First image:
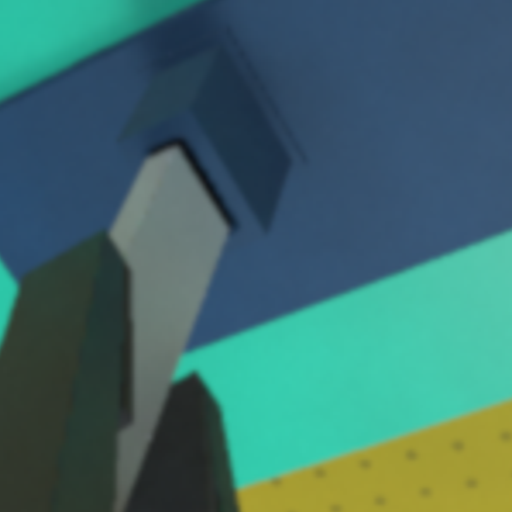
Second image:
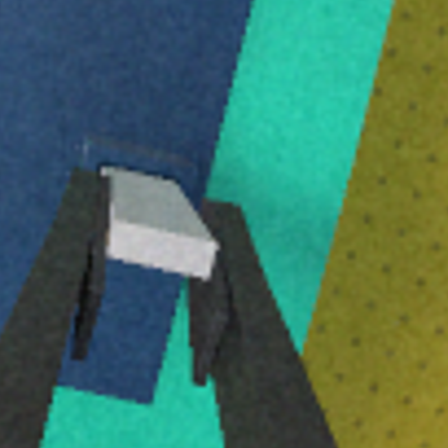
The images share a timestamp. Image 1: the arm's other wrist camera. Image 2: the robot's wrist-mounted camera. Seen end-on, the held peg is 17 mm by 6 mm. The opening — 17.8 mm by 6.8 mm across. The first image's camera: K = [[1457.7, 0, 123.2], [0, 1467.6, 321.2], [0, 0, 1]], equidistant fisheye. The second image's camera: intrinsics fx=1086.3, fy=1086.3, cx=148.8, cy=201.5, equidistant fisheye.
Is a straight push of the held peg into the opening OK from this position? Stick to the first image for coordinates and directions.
Yes. It's lined up and straight, so guide it straight in.

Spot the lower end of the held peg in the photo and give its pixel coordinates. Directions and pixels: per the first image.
[187, 195]

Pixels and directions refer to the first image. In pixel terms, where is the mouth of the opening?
[191, 190]

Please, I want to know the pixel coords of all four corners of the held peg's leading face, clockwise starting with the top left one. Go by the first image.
[145, 160], [176, 146], [229, 230], [198, 243]

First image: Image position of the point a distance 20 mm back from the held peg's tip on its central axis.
[159, 260]

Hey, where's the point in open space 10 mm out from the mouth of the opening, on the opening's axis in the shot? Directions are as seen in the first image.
[178, 220]

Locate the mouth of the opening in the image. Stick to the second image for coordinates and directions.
[136, 187]

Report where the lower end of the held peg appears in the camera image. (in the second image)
[137, 186]

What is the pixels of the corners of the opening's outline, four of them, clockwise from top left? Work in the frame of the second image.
[101, 163], [177, 181], [170, 210], [94, 193]

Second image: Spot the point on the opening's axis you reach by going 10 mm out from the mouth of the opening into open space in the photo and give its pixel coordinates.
[139, 193]

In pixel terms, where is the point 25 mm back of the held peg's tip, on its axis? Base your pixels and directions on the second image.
[144, 204]

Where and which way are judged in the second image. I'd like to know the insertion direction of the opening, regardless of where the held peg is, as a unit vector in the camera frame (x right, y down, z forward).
[-0.07, -0.15, 0.99]

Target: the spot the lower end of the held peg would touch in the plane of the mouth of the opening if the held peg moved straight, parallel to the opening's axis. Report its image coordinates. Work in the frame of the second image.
[136, 185]

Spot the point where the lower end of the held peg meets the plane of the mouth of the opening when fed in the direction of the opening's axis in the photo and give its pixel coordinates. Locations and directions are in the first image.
[189, 191]
